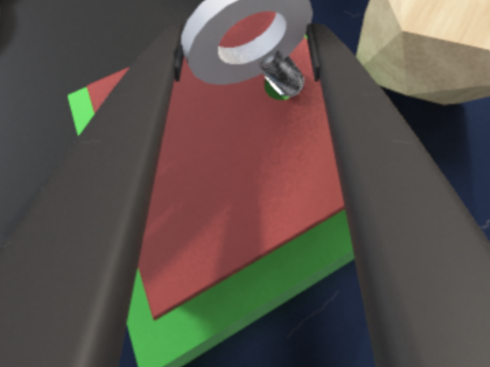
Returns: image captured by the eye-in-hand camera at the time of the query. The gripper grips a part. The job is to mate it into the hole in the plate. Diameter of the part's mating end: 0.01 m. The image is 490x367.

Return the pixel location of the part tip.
(290, 82)

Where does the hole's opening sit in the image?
(279, 84)

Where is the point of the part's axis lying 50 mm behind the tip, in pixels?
(232, 10)

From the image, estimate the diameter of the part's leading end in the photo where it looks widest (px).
30 px

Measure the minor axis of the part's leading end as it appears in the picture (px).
27 px

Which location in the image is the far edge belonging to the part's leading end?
(291, 68)

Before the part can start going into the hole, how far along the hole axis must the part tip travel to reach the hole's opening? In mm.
1.8 mm

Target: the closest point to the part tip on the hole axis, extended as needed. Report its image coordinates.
(279, 82)

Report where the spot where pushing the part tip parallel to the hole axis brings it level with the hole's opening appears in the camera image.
(289, 84)

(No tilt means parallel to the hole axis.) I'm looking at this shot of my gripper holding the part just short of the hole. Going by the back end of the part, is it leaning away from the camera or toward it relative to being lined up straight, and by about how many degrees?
Toward the camera, 4°

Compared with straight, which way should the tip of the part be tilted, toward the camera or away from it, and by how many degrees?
Toward the camera, 4°

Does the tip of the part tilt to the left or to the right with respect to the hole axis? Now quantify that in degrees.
Right, 21°

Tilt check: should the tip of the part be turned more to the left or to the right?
left
